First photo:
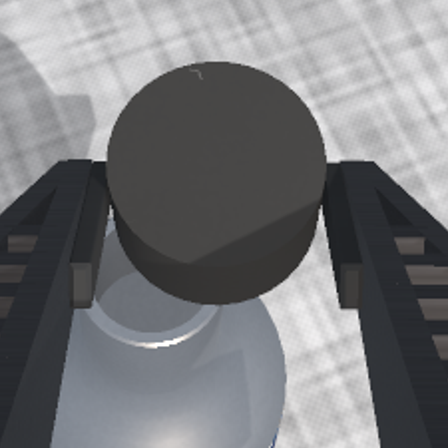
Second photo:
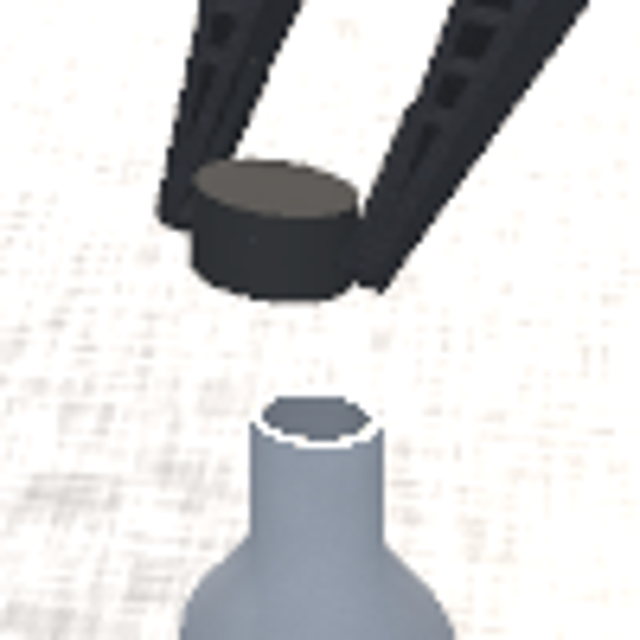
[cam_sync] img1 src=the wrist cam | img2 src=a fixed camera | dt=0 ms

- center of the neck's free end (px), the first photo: (151, 273)
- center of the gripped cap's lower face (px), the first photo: (216, 205)
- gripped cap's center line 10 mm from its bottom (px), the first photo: (216, 172)
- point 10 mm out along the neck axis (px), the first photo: (152, 240)
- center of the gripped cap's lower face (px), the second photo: (270, 273)
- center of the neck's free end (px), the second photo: (315, 416)
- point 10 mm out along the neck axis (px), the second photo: (315, 354)
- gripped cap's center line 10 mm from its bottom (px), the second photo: (275, 209)
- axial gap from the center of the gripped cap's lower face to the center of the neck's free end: 21 mm
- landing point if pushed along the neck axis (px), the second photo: (271, 402)
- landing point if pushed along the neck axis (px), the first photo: (209, 277)

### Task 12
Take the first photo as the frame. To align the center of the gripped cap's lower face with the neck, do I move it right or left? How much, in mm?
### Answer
left, 7 mm

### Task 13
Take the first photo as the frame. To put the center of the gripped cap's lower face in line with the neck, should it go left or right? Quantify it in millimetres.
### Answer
left, 7 mm

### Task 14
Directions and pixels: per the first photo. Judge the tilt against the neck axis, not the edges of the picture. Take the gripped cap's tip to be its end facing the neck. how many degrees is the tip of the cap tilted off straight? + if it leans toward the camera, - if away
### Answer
-5°

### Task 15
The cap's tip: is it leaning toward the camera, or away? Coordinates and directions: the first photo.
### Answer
away

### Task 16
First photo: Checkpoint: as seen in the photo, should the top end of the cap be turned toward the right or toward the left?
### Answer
right

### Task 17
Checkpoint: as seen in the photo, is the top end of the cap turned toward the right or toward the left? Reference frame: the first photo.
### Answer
left

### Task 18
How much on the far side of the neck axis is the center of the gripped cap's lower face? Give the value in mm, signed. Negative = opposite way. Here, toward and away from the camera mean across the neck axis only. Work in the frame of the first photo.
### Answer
0

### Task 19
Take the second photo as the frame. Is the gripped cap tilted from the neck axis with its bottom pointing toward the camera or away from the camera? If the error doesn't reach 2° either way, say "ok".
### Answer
toward

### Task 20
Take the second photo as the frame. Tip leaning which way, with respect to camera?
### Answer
Toward the camera.
